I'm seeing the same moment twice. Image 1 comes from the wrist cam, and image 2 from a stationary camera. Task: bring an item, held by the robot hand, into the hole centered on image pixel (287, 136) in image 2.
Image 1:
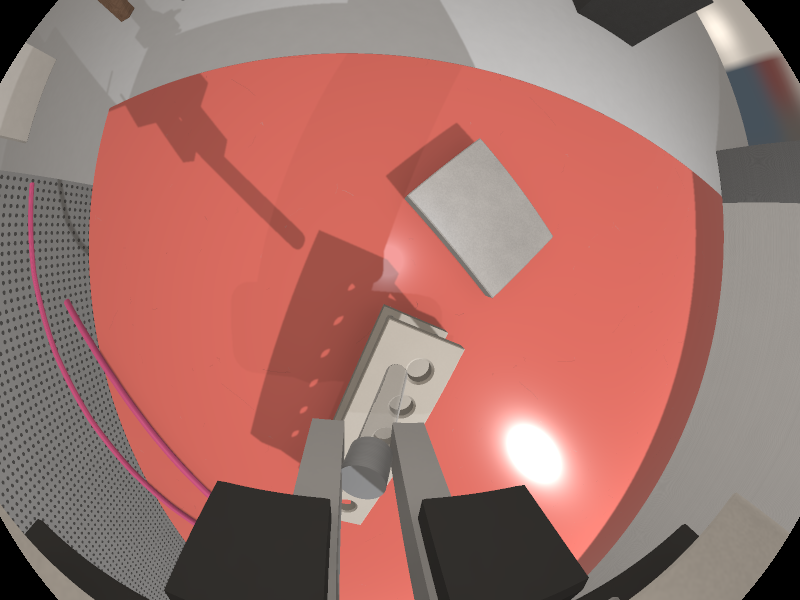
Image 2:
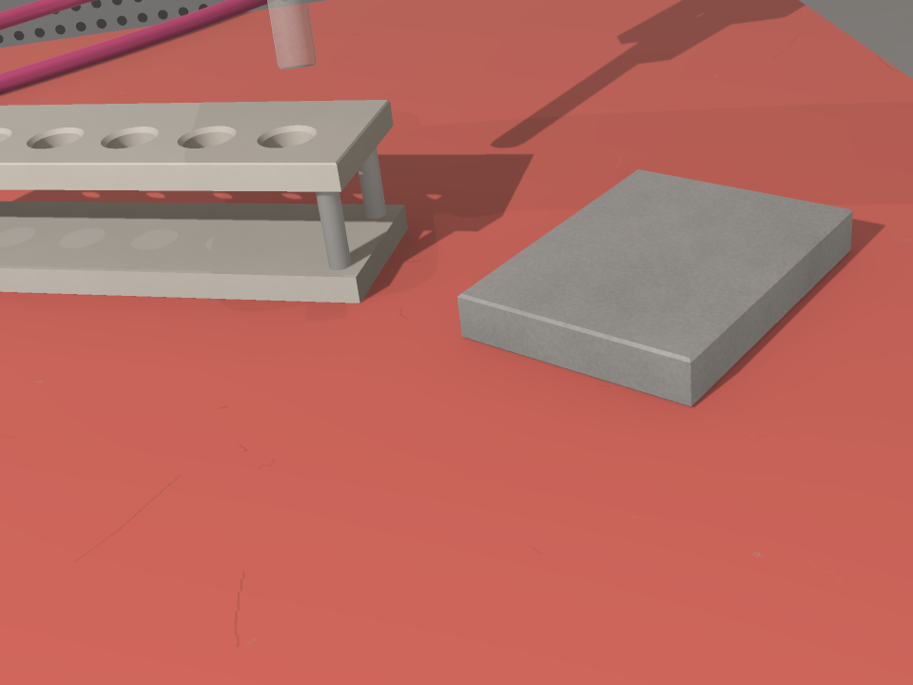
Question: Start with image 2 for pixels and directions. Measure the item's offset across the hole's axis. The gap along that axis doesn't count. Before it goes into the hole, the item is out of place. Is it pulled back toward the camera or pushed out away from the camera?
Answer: Pushed out

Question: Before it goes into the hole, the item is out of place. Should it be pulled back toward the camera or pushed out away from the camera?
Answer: Pulled back

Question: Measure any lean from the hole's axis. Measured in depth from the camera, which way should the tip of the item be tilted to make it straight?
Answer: Away from the camera

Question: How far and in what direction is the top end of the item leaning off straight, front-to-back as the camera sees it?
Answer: 13° away from the camera

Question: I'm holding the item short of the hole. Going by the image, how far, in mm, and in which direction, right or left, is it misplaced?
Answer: 5 mm, right

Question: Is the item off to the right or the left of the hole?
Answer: It's off to the right.

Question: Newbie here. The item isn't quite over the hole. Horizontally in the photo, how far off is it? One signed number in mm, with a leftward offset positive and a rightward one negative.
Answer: -5 mm
